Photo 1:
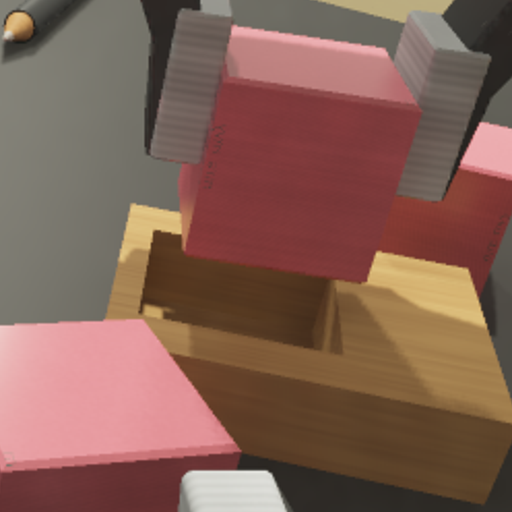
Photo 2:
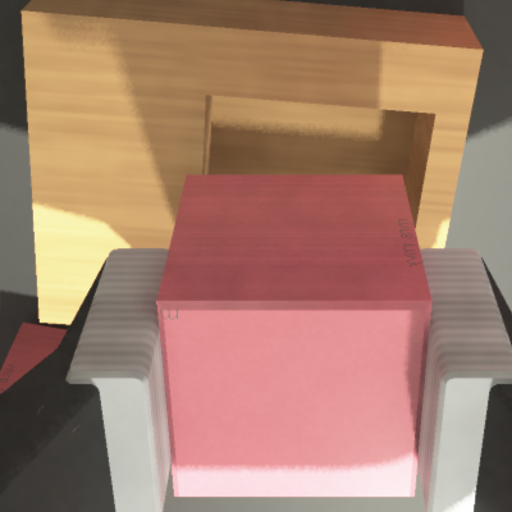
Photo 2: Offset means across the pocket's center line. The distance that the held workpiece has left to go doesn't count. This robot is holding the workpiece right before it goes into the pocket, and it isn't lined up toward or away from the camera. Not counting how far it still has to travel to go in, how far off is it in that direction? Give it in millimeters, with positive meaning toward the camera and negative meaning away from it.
-4.9 mm

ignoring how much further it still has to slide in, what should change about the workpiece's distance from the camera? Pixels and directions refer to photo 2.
make it closer

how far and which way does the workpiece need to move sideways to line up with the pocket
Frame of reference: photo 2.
2.6 mm right

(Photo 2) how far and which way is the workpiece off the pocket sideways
2.6 mm left

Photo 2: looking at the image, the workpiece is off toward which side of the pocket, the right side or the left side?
the left side

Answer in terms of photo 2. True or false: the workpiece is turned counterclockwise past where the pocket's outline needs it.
True

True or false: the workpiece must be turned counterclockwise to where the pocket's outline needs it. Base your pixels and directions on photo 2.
False
